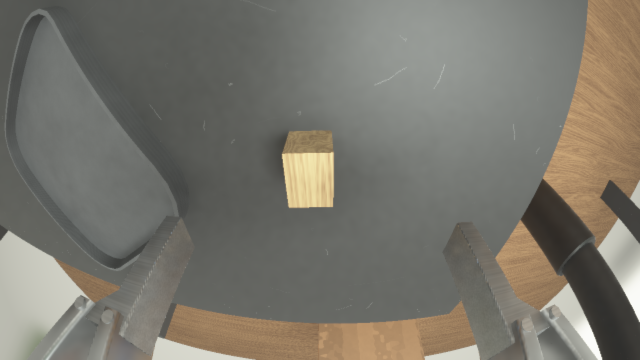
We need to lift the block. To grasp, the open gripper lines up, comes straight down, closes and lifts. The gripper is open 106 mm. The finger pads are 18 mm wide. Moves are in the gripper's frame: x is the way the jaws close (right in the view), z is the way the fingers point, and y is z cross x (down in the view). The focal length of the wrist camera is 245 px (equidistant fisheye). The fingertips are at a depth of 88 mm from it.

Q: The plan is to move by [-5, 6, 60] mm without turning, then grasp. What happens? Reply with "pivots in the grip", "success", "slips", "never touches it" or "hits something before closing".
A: success
